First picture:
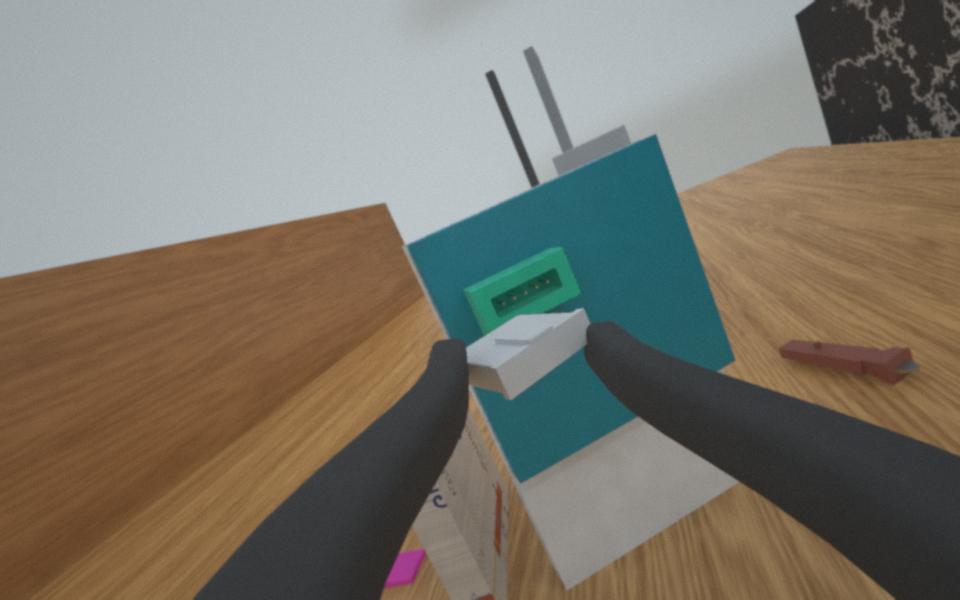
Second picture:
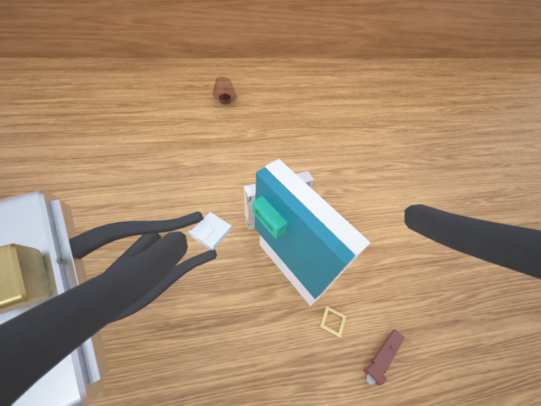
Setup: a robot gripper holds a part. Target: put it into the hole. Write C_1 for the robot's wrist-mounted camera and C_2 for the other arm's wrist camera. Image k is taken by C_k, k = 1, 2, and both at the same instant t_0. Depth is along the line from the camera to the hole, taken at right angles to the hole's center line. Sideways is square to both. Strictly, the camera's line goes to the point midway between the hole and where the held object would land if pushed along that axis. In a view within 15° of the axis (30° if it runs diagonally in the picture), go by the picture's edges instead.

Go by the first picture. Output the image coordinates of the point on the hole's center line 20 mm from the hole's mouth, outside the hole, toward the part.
[550, 297]
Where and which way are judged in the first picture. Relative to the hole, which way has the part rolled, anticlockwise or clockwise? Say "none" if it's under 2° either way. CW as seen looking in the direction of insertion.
none
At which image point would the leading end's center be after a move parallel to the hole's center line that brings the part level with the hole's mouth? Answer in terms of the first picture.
[467, 330]
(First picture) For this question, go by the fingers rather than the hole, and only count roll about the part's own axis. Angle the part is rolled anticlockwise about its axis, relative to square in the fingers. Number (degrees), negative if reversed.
21
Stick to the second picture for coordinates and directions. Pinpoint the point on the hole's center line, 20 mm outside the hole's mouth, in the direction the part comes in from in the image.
[245, 232]
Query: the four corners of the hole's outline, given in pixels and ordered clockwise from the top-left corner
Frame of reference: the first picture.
[489, 299], [555, 267], [563, 286], [498, 319]
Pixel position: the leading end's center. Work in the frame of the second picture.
[221, 220]
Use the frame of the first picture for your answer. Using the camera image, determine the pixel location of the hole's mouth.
[527, 292]
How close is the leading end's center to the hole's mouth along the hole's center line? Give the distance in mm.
28.9 mm
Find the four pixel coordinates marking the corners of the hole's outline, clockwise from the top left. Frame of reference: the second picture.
[255, 208], [273, 228], [272, 232], [255, 213]
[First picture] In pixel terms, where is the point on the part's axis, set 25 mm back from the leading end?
[549, 351]
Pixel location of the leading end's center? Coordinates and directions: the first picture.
[489, 347]
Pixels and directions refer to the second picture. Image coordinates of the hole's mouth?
[263, 220]
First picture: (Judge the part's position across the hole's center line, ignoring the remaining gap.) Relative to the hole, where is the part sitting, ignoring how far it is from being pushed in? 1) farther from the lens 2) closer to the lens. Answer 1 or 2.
2
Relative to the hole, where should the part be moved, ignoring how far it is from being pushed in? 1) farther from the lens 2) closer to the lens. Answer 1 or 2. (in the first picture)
1
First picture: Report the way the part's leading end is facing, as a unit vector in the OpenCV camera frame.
[-0.48, 0.06, 0.88]
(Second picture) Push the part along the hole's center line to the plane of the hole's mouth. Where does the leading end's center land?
[248, 204]
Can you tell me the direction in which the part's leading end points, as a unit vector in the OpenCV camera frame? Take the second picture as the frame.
[0.55, -0.65, 0.52]
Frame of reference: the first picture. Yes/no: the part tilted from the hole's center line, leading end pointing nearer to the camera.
Yes
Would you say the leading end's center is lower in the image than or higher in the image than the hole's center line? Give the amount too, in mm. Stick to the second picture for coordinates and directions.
Higher, 19.5 mm
